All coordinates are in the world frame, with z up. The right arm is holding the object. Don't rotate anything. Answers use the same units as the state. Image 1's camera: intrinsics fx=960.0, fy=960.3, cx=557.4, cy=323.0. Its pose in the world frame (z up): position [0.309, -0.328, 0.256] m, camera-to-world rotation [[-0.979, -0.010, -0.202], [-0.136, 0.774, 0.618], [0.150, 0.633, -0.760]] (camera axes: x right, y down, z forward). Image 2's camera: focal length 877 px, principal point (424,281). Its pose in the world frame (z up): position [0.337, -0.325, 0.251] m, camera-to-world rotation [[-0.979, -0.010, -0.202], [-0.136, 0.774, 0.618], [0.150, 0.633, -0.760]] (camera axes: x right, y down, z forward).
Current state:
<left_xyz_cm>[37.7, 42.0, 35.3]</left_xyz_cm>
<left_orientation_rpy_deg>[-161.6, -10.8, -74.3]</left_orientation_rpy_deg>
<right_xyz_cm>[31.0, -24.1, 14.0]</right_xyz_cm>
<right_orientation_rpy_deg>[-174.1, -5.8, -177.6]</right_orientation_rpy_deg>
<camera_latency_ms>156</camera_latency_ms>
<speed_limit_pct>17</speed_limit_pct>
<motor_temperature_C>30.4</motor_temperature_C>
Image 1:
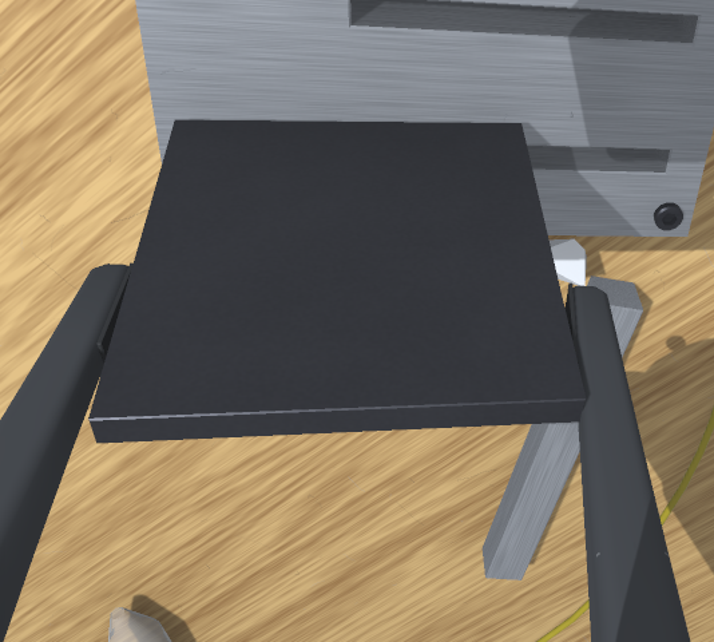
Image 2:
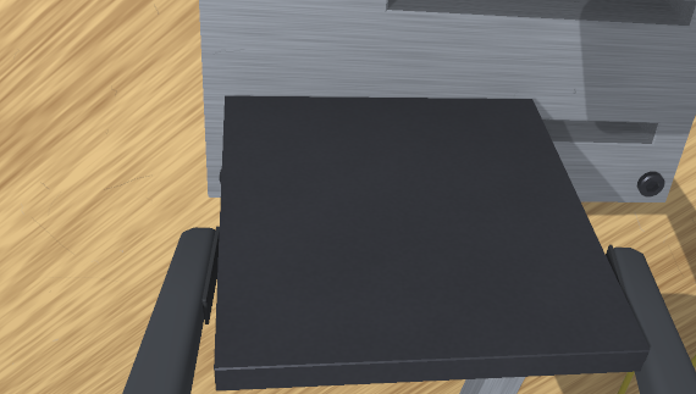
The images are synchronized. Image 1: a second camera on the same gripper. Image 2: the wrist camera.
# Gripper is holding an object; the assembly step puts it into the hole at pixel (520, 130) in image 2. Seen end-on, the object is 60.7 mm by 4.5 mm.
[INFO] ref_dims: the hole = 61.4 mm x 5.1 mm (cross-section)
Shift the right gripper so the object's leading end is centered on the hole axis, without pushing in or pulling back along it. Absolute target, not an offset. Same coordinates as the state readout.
[27.9, -23.5, 14.0]

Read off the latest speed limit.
17%

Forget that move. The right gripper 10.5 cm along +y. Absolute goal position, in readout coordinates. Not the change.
[31.0, -13.6, 14.0]
